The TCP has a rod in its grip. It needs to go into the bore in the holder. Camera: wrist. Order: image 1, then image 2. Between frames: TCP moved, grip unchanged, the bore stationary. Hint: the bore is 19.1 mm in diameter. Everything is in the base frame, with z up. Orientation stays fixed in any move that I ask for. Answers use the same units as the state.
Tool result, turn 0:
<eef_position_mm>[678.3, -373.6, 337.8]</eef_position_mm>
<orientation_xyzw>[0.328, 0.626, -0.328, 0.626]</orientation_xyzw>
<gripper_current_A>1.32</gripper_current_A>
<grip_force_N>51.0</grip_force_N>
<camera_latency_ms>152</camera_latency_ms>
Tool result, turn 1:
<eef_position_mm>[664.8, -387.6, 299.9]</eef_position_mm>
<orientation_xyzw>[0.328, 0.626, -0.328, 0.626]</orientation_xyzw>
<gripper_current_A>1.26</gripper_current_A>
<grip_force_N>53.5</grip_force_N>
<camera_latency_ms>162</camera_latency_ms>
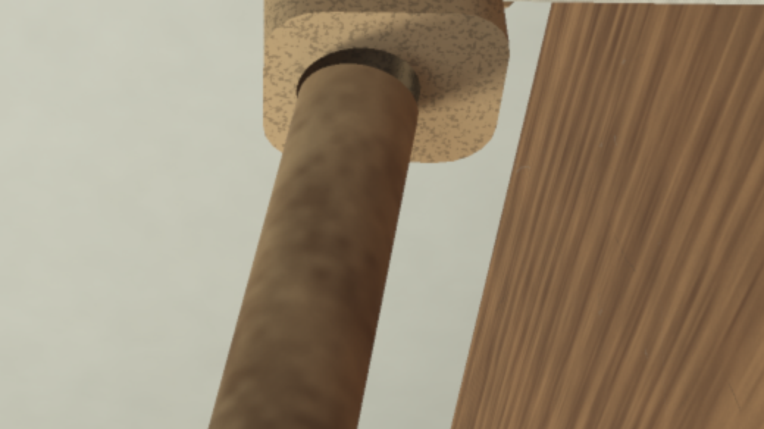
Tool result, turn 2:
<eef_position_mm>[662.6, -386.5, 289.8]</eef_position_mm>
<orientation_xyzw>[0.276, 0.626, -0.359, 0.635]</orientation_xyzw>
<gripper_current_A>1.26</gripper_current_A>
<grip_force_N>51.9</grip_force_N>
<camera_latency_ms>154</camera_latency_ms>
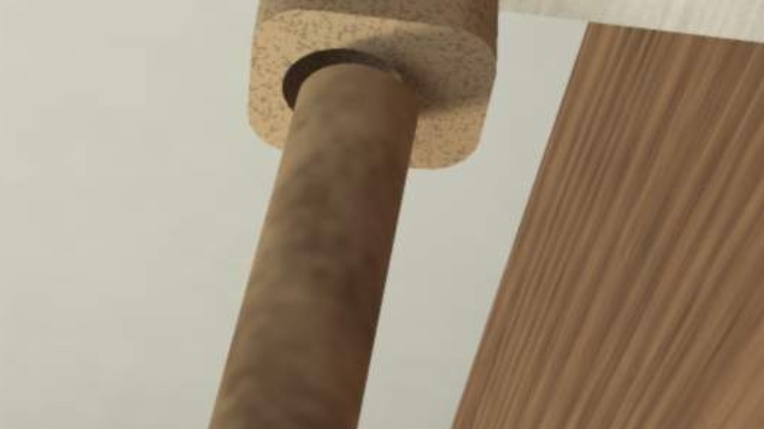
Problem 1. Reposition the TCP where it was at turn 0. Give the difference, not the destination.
[15.7, 12.9, 48.0]
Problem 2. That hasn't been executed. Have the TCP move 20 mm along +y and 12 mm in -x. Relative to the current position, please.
[-12.0, 20.0, 0.0]
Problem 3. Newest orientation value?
[0.276, 0.626, -0.359, 0.635]
